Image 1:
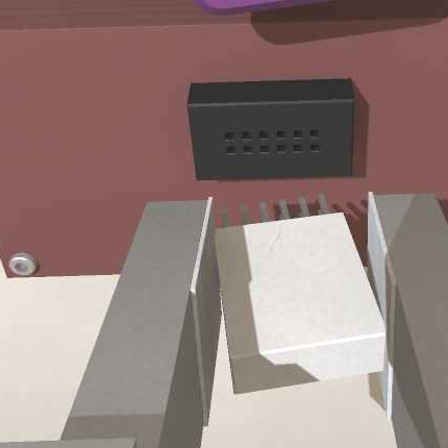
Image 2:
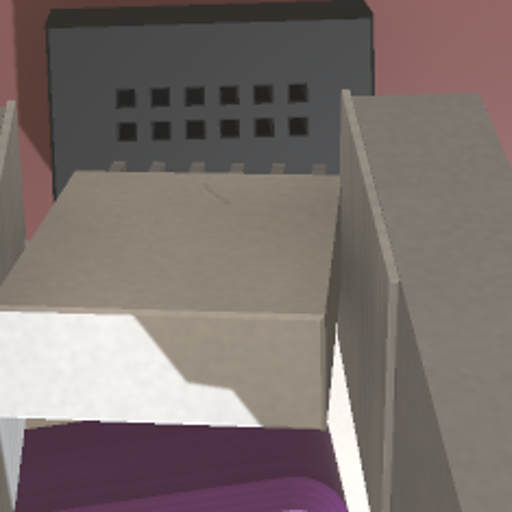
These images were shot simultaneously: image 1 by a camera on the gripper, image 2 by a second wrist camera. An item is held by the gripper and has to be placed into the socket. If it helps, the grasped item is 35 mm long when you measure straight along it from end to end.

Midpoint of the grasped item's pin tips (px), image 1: (272, 210)
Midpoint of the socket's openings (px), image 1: (272, 142)
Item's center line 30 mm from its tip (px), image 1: (303, 336)
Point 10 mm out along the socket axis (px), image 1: (272, 172)
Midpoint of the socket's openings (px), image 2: (212, 112)
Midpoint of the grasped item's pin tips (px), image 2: (219, 187)
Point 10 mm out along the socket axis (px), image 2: (215, 138)
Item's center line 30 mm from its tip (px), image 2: (167, 334)
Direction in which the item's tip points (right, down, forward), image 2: [0.14, -0.22, 0.97]
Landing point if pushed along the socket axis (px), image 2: (211, 121)
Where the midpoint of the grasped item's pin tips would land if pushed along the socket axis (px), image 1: (272, 138)
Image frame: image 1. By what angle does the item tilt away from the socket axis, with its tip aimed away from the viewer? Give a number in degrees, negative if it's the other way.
2
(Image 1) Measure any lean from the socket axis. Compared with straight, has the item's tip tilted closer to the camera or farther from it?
Farther from the camera.
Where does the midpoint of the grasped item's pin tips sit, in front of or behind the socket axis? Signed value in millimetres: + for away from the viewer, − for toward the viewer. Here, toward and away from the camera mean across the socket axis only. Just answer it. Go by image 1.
-1
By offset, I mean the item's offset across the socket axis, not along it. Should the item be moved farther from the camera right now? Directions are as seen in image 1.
Yes
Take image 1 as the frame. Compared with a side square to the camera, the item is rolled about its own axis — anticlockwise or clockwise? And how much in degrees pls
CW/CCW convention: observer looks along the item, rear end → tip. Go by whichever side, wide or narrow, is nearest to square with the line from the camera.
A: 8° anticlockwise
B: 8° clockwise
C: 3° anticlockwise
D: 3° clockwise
B
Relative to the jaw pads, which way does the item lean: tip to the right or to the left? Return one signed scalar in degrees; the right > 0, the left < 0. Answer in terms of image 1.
-9
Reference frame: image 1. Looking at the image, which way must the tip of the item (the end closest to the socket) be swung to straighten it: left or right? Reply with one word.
right
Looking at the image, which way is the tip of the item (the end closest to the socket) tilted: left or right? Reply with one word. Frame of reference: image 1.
left
